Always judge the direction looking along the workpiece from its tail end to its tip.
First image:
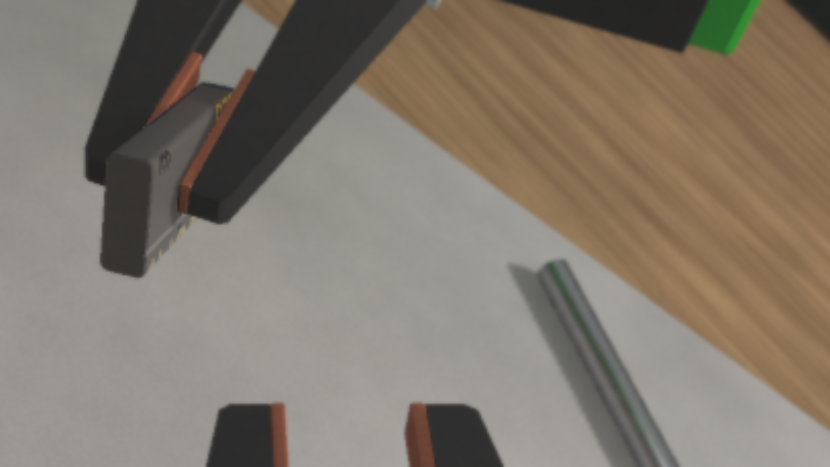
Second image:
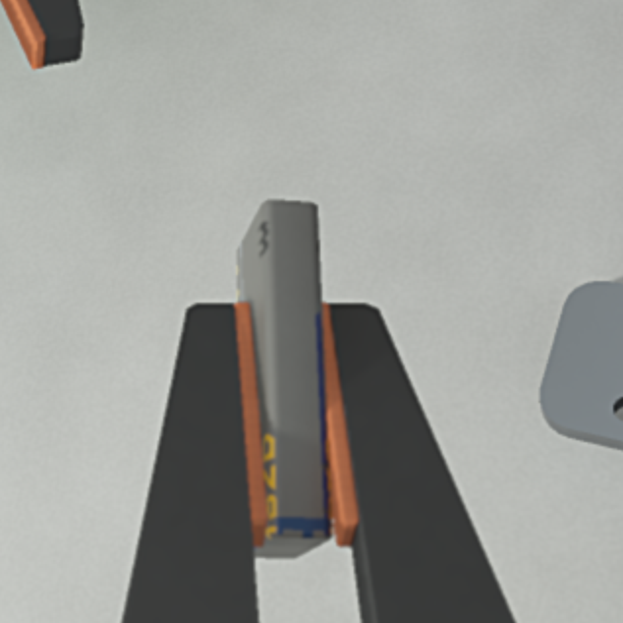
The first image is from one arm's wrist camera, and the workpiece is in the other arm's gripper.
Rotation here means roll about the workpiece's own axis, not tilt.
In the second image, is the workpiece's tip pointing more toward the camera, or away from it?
away
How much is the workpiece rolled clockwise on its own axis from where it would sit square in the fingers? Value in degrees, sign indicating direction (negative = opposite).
+7
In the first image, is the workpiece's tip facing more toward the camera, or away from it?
toward
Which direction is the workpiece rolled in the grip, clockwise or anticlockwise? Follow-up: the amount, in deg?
7 degrees clockwise
